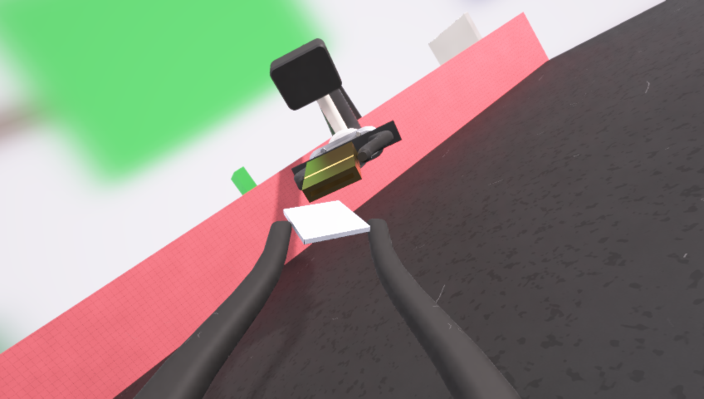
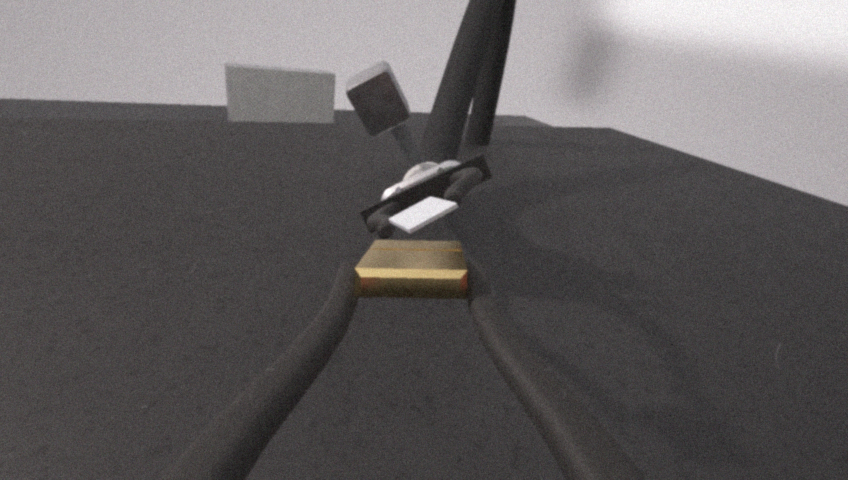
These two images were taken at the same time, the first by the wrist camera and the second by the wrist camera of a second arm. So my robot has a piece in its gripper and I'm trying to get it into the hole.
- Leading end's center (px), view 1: (311, 207)
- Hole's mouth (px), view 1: (331, 184)
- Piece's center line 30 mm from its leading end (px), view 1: (336, 233)
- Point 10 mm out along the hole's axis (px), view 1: (331, 193)
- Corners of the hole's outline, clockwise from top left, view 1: (309, 192), (352, 172), (354, 176), (311, 196)
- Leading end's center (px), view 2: (433, 218)
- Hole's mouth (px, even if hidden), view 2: (417, 251)
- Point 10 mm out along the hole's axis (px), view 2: (418, 245)
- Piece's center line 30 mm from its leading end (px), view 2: (411, 210)
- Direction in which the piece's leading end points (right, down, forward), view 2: [0.34, 0.18, -0.92]
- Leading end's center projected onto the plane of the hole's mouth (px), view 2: (433, 231)
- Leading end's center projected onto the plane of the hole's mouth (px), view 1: (315, 176)

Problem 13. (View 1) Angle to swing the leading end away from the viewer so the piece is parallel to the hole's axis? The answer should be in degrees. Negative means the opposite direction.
-11

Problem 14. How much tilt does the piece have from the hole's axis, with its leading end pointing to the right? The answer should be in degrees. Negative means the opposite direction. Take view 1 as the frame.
-19

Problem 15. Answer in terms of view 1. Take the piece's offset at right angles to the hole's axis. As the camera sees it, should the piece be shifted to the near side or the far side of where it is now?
the far side

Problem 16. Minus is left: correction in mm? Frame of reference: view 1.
8.5 mm

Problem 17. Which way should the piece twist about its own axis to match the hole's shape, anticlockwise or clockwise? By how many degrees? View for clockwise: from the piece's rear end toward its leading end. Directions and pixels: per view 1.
Anticlockwise, 26°

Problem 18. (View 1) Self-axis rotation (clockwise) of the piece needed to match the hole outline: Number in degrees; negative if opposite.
-26

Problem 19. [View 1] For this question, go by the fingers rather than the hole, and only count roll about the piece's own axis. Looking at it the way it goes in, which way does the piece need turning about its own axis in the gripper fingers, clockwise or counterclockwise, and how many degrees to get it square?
2° clockwise

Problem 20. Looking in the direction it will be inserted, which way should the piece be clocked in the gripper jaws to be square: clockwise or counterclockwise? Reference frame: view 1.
Clockwise
